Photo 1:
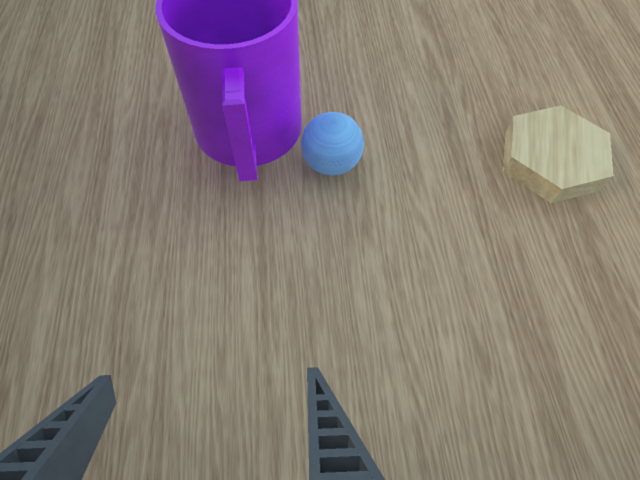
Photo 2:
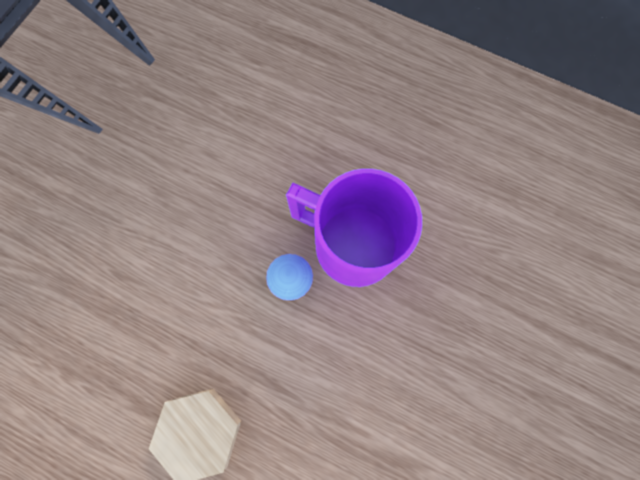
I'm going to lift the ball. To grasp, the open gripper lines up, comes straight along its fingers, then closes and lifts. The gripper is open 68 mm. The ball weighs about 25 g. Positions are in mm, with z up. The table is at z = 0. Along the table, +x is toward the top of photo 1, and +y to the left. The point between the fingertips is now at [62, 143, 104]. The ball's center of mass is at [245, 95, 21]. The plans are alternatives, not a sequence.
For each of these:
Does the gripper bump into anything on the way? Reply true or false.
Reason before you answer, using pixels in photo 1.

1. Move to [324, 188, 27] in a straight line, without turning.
Path of the gripper's tip: [211, 385] to [208, 58]
Height above the table: 104 mm to 27 mm
After 188 mm, a finger hits the mug at [262, 106].
Answer: true

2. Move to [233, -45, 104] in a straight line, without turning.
Path of the gripper's tip: [211, 385] to [600, 60]
Height above the table: 104 mm to 104 mm
Nothing is in the way.
Answer: false

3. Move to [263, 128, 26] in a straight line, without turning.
Path of the gripper's tip: [211, 385] to [285, 119]
Height above the table: 104 mm to 26 mm
After 180 mm, a finger hits the ball at [333, 151].
Answer: true
